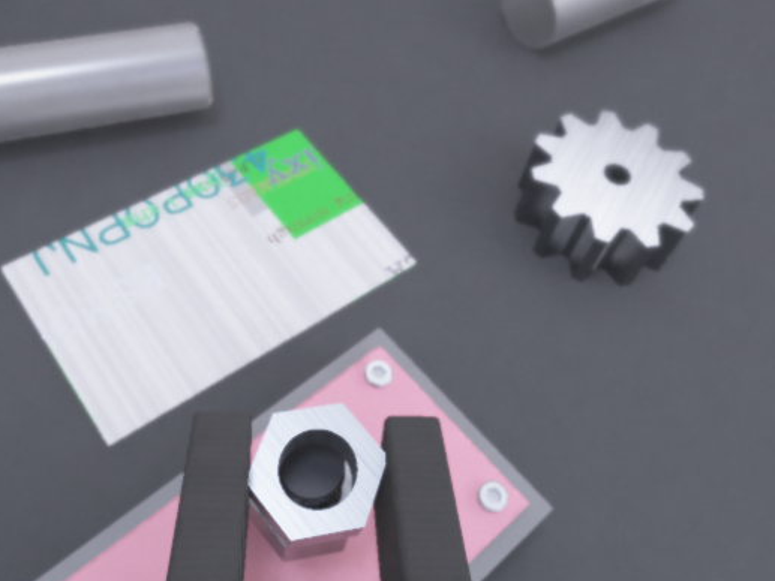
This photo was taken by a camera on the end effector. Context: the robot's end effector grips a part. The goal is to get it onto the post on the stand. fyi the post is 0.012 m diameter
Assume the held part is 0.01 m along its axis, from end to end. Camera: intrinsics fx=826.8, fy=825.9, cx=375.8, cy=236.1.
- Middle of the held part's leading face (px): (314, 481)
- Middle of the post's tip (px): (311, 465)
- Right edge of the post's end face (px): (345, 471)
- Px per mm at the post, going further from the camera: 5.8
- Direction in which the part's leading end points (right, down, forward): [-0.12, 0.46, 0.88]
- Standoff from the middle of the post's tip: 2 mm
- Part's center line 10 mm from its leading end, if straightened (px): (318, 460)
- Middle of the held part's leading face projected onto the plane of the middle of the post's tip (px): (313, 484)
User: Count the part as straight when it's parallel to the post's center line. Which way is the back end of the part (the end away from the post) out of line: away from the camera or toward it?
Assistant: Toward it
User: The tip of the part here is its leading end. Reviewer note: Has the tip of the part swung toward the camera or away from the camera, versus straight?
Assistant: The tip has swung 8° away from the camera.
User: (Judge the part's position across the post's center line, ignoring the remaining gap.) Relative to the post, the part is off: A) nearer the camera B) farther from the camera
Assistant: A
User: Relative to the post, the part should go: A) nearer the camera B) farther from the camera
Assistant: B
